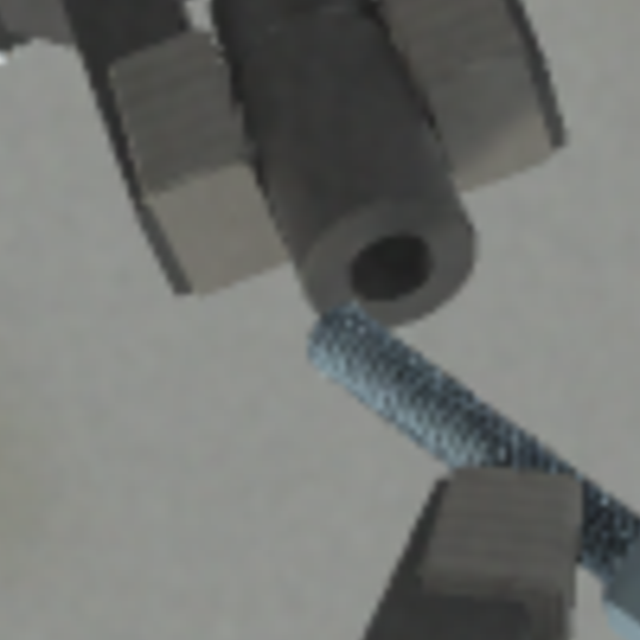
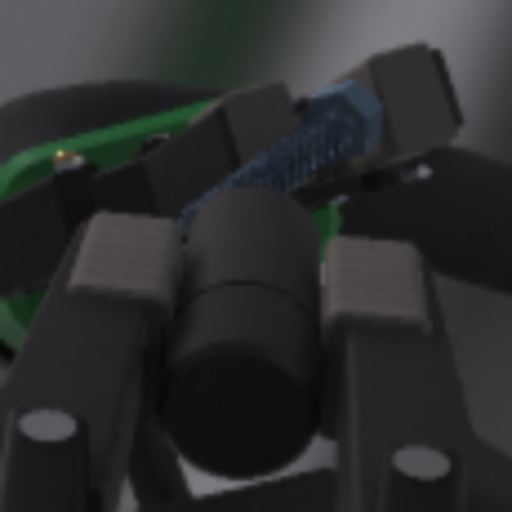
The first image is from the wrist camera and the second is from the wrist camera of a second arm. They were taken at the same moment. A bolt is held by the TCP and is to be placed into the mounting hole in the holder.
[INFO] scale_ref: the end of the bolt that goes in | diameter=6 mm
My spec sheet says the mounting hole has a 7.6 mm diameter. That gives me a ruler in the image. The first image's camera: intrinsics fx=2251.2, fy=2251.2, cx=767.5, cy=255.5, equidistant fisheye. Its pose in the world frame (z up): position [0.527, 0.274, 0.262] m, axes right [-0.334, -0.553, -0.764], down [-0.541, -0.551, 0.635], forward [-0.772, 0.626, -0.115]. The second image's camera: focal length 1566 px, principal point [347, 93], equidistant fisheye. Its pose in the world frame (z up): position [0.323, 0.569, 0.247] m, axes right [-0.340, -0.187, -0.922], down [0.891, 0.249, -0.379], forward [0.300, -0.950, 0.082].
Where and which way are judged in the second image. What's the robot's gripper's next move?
Swing the bolt's rear end 27.1 deg to the left and 7.4 deg away from the viewer, pivoting on its leading end. Shift the bolt 6 mm to the right and 1 mm toward the viewer. Then slide it straight in.
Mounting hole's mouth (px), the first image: [391, 268]
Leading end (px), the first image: [331, 333]
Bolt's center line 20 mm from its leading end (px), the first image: [508, 465]
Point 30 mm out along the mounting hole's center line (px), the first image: [501, 544]
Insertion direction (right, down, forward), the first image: [-0.38, -0.67, 0.64]
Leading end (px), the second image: [200, 228]
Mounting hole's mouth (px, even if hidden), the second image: [254, 245]
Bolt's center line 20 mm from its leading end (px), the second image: [283, 166]
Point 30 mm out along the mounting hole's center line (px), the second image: [263, 150]
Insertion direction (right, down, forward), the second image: [0.01, 0.32, -0.95]
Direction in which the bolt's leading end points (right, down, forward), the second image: [-0.46, 0.33, -0.83]
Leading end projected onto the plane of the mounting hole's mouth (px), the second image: [197, 246]
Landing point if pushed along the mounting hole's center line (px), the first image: [316, 290]

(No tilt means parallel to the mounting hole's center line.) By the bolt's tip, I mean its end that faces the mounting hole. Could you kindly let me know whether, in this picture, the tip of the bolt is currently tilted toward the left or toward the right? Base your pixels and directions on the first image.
The tip is tilted toward the left.

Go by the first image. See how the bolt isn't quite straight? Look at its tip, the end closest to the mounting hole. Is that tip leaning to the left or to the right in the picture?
Left
